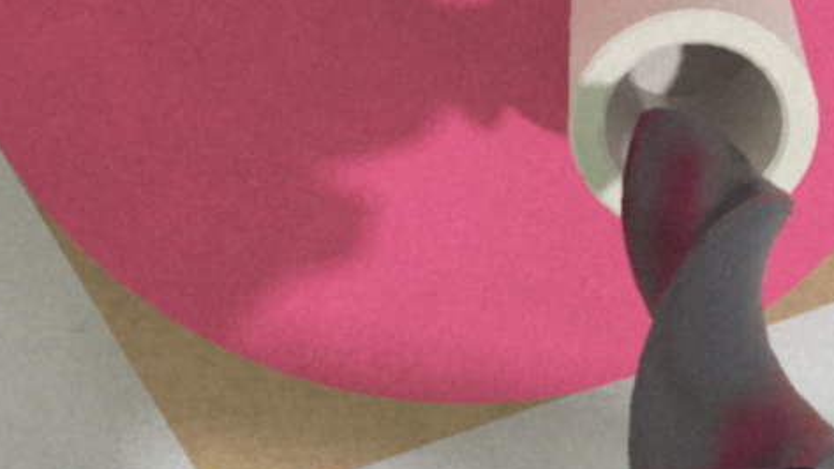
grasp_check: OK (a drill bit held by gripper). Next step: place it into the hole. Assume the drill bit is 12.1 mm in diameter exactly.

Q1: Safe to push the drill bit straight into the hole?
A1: Yes. It's lined up and straight, so push it straight in.
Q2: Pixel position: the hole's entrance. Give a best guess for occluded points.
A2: [694, 128]
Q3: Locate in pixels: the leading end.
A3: [702, 163]
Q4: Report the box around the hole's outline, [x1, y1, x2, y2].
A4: [604, 45, 783, 208]
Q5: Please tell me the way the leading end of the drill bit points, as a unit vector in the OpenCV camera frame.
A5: [-0.05, -0.44, 0.90]
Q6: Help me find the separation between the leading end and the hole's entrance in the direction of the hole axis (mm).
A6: 6.6 mm
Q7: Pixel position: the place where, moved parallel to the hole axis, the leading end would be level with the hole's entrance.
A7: [697, 126]
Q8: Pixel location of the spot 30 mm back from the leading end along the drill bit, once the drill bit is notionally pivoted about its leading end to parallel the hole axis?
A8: [729, 383]
